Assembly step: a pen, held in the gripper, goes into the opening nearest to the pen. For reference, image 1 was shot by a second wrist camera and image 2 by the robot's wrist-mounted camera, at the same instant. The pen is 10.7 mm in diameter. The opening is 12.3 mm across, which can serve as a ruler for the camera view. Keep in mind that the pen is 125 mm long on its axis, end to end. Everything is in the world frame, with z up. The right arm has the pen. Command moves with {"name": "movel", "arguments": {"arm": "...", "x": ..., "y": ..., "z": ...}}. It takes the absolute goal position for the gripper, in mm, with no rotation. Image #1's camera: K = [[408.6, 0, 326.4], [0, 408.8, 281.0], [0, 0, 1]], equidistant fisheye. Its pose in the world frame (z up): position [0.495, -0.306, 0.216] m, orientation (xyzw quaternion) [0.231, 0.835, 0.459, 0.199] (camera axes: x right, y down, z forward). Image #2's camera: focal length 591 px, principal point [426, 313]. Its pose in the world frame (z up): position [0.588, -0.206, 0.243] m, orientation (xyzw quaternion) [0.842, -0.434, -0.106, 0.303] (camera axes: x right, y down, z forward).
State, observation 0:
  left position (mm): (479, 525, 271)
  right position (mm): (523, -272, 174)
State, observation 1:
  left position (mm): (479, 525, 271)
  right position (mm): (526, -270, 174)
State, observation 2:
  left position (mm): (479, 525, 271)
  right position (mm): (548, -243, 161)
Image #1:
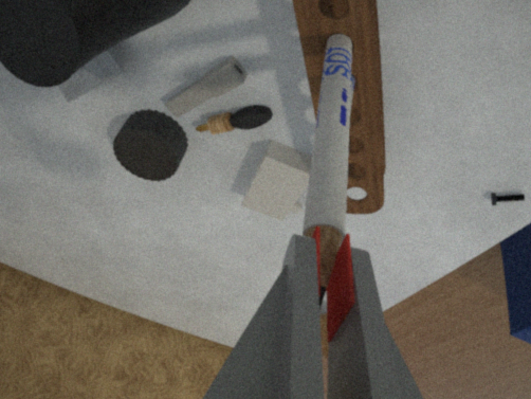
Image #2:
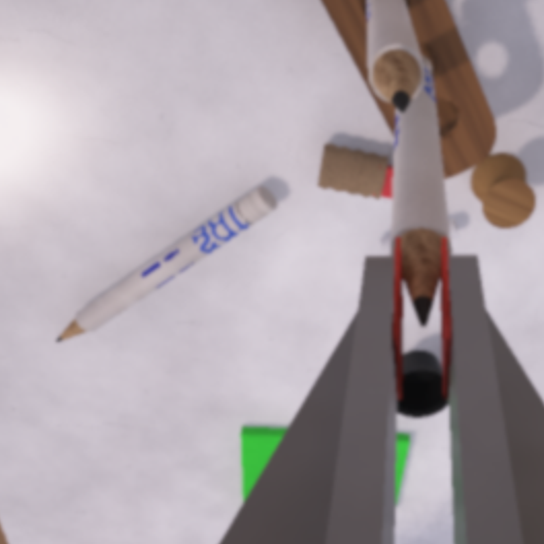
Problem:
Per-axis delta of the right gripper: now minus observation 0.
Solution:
(25, 29, -13)

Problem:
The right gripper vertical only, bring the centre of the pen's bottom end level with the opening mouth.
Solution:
{"name": "movel", "arguments": {"arm": "right", "x": 548, "y": -243, "z": 161}}
